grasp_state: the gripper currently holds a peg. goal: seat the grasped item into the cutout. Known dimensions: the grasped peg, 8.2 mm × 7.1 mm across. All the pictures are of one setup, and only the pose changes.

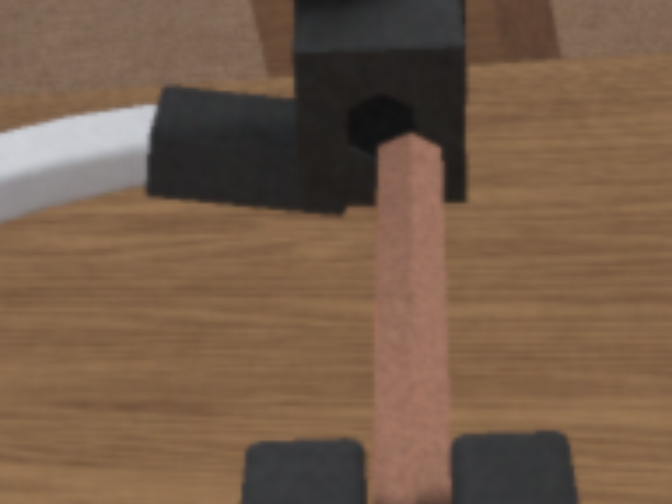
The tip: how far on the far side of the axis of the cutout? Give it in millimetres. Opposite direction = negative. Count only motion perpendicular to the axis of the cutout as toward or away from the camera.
-2.9
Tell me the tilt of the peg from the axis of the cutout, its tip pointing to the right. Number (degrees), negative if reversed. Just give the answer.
1
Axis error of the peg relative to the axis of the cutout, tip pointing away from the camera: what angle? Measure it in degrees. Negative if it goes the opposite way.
-11
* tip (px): (409, 161)
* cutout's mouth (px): (381, 128)

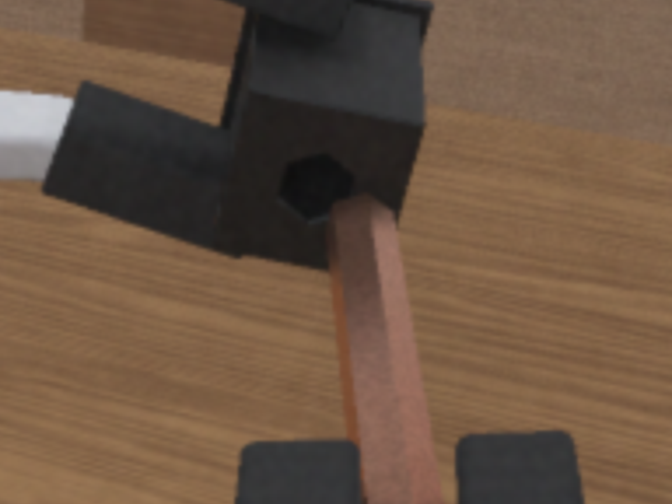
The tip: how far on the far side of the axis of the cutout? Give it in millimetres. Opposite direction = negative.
3.6
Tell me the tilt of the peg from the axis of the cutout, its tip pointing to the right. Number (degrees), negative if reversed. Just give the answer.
-5
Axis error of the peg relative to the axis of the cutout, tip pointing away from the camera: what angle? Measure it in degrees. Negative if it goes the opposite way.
-1
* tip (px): (359, 222)
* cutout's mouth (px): (316, 188)

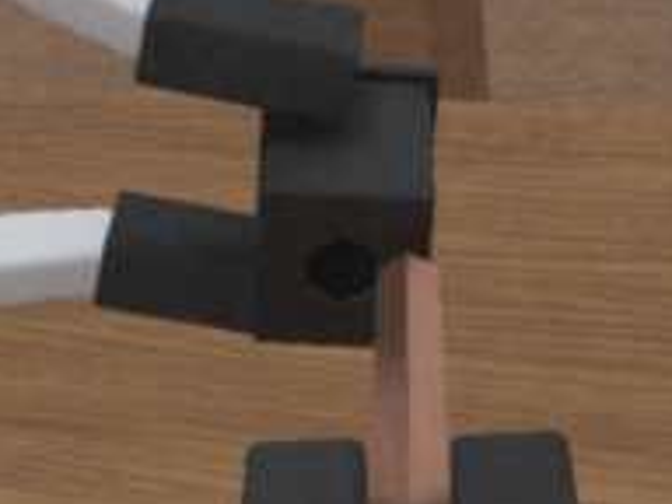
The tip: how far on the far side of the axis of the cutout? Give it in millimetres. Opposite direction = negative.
-1.1
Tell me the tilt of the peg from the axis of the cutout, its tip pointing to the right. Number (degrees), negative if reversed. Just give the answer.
1
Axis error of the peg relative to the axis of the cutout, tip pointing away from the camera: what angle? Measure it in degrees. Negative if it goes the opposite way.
9
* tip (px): (408, 284)
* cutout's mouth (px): (342, 272)

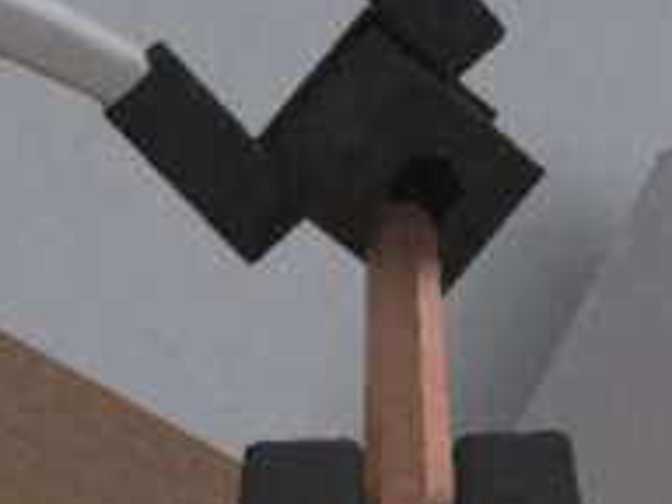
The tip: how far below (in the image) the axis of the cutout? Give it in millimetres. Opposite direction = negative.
3.8
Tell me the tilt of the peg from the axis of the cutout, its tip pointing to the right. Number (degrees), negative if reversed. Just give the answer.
10
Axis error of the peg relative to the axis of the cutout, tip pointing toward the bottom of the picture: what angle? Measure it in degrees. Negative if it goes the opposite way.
-14
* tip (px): (400, 229)
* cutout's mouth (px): (425, 192)

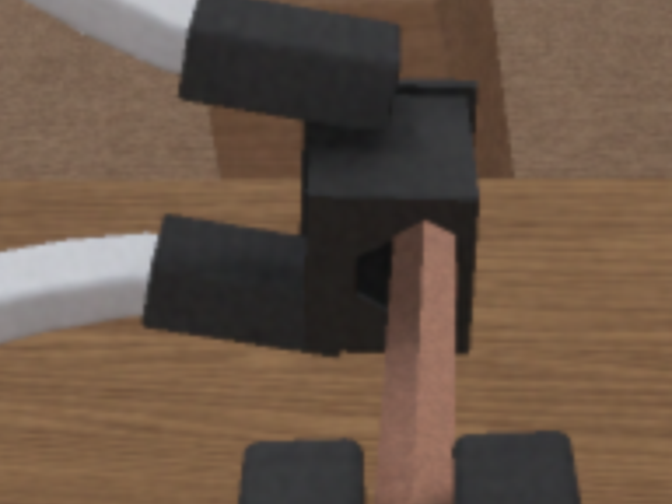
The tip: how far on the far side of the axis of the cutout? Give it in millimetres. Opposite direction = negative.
-6.1
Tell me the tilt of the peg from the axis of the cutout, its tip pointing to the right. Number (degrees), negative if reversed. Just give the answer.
3
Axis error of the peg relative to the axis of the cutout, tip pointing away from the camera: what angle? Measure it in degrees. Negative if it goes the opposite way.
0
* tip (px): (425, 251)
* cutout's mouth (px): (390, 276)

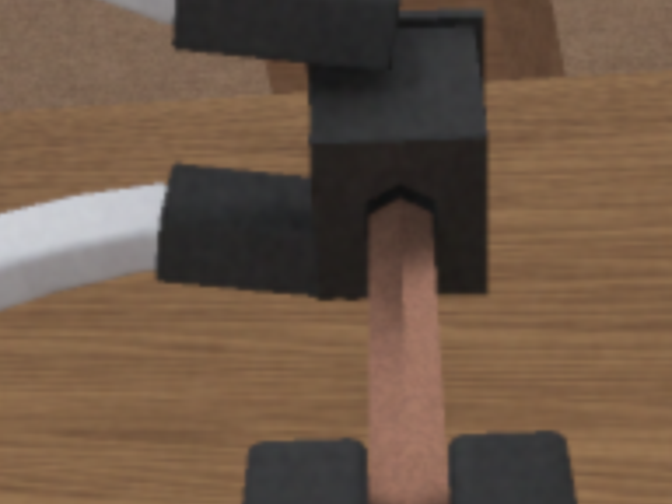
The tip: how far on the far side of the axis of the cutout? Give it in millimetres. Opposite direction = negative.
0.0
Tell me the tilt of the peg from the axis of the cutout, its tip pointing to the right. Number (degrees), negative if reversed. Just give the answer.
0
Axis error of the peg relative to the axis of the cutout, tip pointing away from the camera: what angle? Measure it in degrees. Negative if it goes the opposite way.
0
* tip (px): (401, 229)
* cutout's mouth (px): (400, 220)

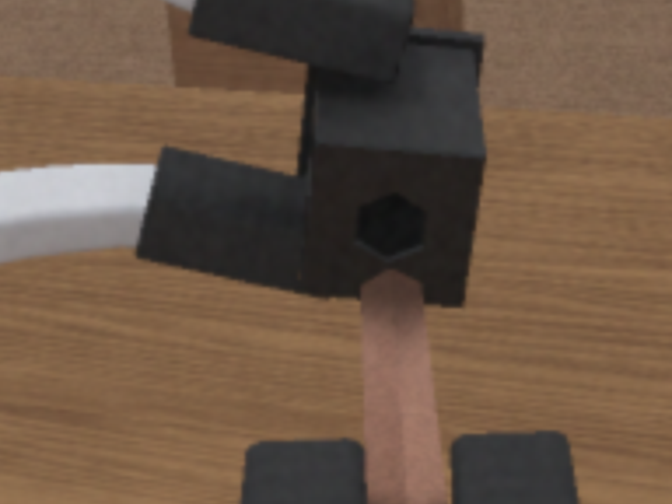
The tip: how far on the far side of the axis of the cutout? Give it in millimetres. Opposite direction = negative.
4.7
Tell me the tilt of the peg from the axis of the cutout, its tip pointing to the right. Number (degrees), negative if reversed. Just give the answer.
-1
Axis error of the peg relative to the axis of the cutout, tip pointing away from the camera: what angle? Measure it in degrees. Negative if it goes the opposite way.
10
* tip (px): (391, 301)
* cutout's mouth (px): (391, 227)

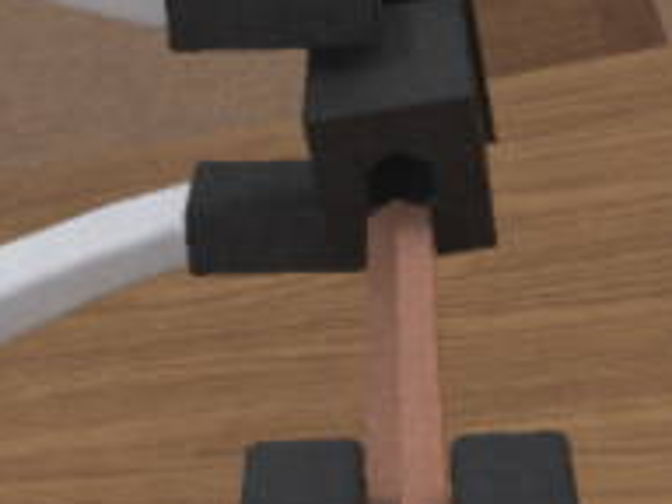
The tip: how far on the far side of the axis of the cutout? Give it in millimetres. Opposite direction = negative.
-0.2
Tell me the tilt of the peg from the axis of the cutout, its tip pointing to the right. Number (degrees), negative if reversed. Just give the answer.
0
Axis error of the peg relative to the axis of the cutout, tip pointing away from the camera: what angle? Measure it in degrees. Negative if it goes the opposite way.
0
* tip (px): (401, 229)
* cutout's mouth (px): (401, 185)
